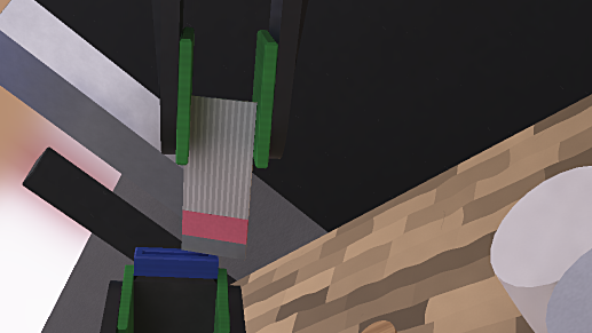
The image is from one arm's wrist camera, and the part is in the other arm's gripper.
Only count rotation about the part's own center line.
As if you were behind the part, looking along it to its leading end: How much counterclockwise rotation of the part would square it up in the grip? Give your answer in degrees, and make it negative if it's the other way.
15

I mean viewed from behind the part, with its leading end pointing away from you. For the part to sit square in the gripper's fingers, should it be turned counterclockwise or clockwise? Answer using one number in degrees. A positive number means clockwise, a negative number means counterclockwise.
-15

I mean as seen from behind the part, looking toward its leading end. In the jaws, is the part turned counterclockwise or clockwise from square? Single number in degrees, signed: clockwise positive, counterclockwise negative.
15

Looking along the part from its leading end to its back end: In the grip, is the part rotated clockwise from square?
no

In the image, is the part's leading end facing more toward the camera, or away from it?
away
